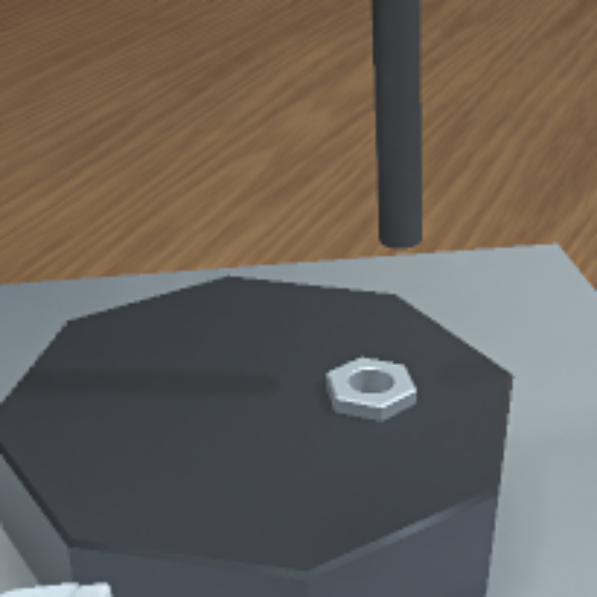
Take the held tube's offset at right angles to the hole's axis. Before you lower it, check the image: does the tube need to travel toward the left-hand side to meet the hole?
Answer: Yes
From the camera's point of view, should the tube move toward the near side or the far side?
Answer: Toward the near side.
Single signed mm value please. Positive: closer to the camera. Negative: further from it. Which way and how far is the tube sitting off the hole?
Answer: -3
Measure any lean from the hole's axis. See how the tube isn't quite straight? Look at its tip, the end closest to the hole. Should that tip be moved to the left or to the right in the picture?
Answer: Left
